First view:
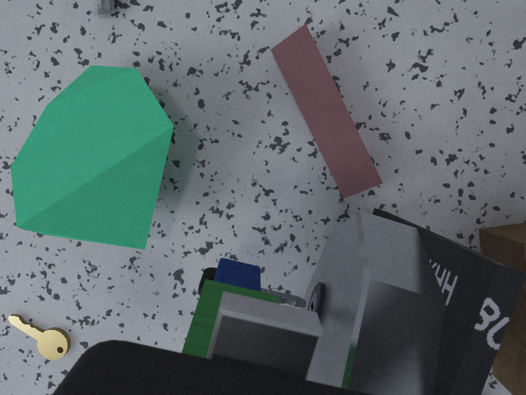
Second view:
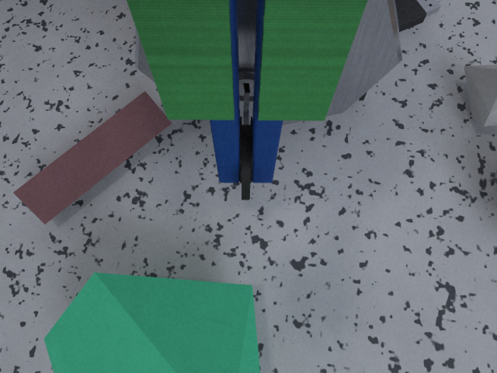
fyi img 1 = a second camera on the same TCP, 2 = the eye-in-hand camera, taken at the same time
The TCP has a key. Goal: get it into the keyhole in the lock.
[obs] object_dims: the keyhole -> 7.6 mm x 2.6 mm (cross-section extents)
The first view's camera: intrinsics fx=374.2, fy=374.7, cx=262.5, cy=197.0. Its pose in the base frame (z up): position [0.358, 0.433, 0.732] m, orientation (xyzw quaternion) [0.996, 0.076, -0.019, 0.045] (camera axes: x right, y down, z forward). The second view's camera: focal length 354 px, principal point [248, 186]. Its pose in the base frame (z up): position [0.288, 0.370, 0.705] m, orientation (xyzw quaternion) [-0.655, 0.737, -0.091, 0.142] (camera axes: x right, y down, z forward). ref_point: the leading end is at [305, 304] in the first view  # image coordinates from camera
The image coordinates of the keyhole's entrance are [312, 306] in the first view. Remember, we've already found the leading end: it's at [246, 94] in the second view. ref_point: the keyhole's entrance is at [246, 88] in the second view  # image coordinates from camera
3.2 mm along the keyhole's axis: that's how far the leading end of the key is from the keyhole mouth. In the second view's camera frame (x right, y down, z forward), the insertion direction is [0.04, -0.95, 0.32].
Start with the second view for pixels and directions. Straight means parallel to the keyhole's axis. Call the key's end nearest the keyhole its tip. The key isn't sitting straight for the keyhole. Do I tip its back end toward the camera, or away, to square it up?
Away

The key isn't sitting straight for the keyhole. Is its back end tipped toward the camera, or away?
Toward

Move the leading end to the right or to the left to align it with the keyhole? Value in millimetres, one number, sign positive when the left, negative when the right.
-0.1

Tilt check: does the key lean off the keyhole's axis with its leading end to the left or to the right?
Left

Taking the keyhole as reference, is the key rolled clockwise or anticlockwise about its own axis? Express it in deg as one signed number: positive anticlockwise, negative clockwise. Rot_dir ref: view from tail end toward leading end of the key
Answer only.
-6
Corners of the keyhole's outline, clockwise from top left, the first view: [312, 300], [313, 307], [312, 312], [310, 306]
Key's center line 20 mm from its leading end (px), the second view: [246, 132]
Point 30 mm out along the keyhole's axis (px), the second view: [243, 149]
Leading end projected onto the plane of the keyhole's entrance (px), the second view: [246, 88]
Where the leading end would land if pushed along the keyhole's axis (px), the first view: [312, 306]
